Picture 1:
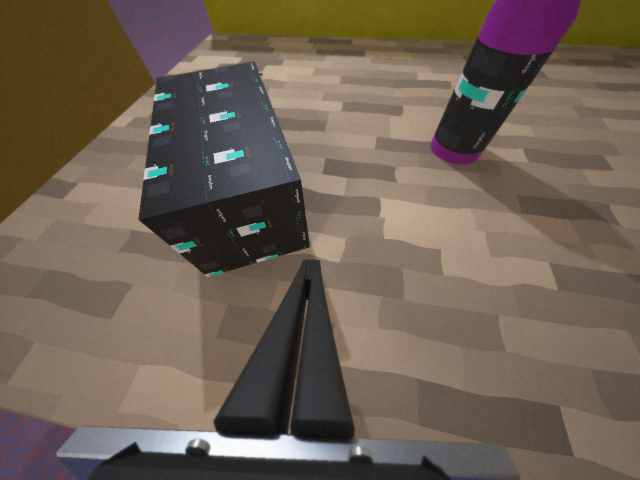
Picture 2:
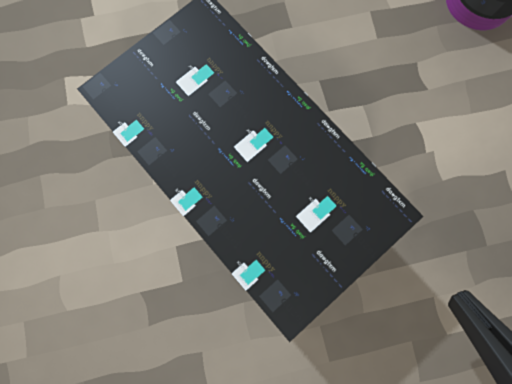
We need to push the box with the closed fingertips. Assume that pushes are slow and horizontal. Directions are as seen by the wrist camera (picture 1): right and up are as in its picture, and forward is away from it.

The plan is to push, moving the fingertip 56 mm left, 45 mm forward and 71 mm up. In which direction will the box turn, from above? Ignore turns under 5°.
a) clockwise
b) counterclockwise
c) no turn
c

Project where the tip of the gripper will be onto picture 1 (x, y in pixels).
[245, 174]

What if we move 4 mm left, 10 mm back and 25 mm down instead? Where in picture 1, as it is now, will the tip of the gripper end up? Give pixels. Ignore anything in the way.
[304, 314]

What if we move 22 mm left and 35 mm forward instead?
[284, 262]
